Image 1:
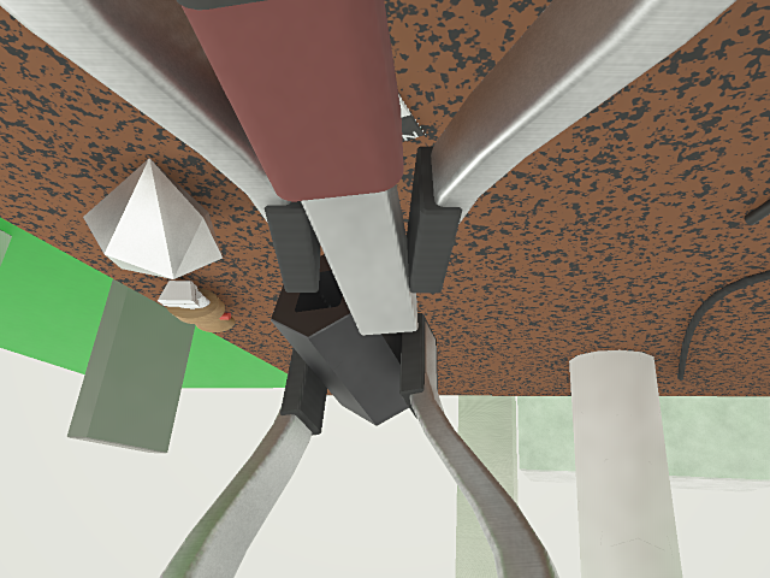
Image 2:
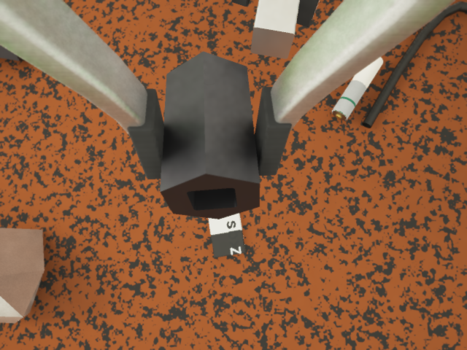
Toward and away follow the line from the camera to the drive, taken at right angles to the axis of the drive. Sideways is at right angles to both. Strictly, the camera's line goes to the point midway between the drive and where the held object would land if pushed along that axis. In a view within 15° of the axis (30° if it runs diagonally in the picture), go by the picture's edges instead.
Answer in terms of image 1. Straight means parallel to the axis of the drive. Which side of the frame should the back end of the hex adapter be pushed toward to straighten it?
Left

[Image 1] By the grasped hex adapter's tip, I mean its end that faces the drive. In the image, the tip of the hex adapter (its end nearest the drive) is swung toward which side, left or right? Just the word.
left

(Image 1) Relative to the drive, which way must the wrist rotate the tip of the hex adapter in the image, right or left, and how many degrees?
Right, 7.2 degrees

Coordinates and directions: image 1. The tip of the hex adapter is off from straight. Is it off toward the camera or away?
away

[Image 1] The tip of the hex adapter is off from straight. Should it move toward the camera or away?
toward

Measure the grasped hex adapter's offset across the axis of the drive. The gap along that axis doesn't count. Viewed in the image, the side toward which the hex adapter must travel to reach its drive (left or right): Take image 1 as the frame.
Right

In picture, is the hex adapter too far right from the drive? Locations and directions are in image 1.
No

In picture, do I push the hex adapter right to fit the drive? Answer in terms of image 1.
Yes

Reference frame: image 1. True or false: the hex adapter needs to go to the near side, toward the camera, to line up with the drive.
True

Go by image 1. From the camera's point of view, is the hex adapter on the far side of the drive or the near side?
The far side

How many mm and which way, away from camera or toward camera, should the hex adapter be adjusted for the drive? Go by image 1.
18.2 mm toward the camera.
